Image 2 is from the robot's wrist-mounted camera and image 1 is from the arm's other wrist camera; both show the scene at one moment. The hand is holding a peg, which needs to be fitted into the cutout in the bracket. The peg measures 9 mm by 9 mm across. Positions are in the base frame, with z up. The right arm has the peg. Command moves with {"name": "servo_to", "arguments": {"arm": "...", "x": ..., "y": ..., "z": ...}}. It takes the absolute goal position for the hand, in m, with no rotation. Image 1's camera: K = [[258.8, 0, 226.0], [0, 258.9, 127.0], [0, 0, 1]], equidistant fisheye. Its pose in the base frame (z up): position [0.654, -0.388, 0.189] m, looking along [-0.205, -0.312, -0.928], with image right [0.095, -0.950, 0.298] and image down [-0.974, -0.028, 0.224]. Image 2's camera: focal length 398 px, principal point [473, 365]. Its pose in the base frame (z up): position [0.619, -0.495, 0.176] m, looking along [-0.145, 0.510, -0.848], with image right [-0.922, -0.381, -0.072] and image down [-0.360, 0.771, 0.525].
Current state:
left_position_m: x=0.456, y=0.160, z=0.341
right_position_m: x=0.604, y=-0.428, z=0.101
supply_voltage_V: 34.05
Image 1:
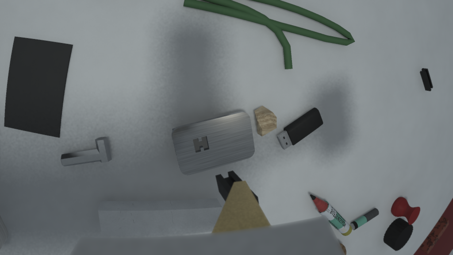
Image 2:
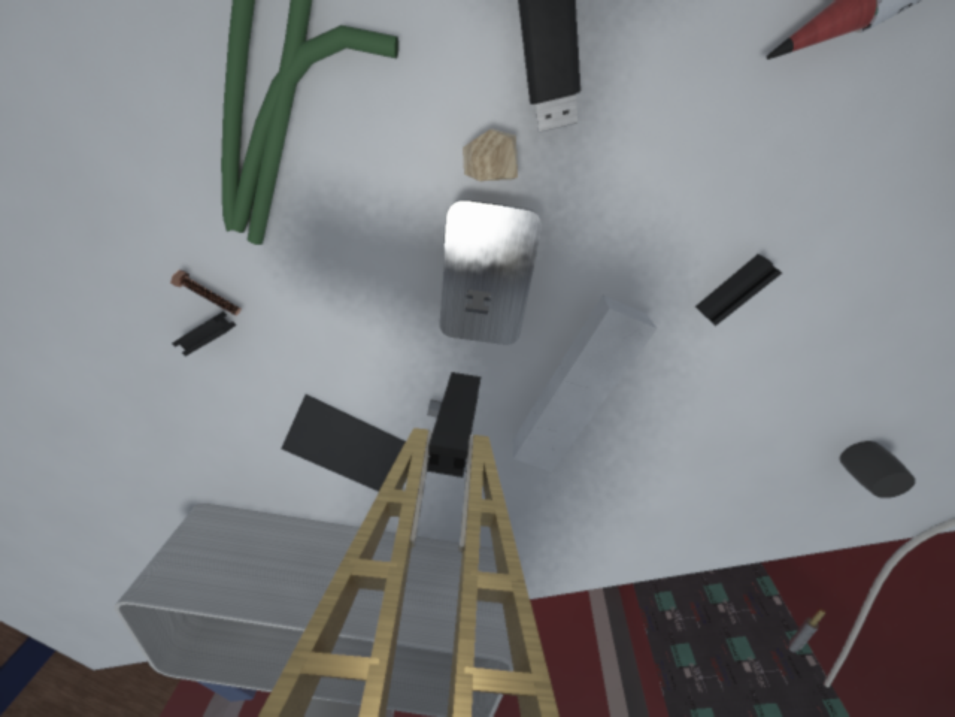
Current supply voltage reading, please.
34.05 V
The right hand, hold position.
{"name": "servo_to", "arguments": {"arm": "right", "x": 0.604, "y": -0.428, "z": 0.101}}
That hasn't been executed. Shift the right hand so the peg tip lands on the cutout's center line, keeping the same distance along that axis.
{"name": "servo_to", "arguments": {"arm": "right", "x": 0.604, "y": -0.429, "z": 0.101}}
